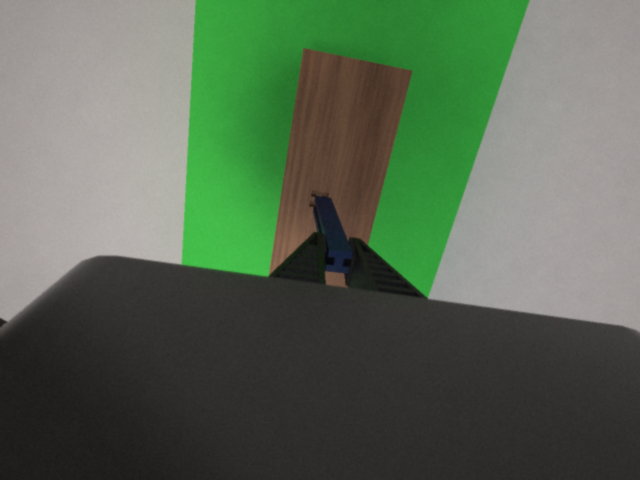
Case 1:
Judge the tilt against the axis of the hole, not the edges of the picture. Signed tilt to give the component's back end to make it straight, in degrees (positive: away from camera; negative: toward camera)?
+2°

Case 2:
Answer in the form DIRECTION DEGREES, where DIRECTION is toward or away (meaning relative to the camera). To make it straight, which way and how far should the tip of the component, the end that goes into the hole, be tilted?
toward 2

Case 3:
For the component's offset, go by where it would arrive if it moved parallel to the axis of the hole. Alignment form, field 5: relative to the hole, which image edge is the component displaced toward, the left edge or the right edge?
Right edge

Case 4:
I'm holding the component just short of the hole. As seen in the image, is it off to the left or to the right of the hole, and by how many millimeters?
To the right, 1.3 mm

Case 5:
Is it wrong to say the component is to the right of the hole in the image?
No

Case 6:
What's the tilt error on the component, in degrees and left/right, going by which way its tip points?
3° left

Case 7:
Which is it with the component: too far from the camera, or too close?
Too far from the camera, 1.2 mm.

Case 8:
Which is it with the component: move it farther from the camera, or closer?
Move it closer to the camera, 1.2 mm.
